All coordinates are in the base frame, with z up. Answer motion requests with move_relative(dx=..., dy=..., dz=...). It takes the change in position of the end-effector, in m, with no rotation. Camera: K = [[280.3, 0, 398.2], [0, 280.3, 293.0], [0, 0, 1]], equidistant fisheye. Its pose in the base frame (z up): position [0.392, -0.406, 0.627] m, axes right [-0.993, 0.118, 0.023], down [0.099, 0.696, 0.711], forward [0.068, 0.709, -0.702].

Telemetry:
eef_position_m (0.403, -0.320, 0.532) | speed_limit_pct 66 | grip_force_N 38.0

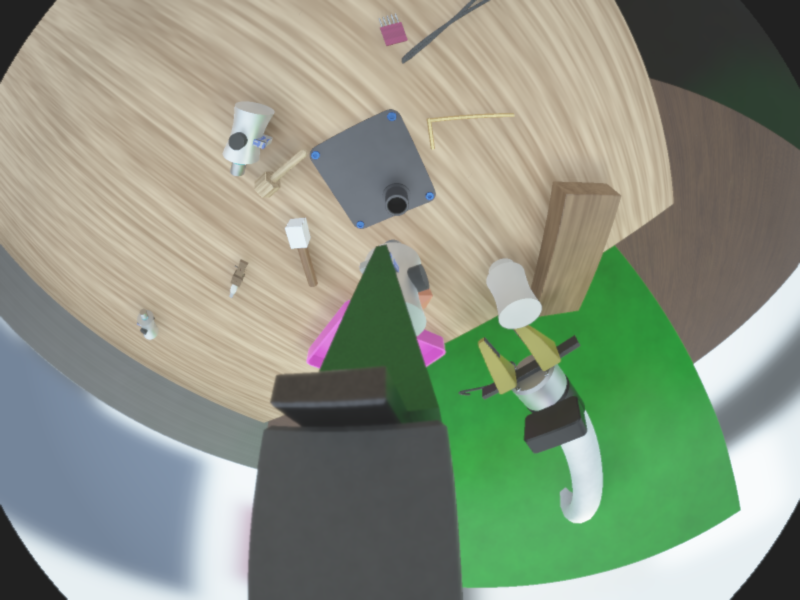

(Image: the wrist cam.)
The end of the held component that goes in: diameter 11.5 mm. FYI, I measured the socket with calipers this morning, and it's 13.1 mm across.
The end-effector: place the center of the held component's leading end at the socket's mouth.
move_relative(dx=-0.003, dy=0.004, dz=-0.055)
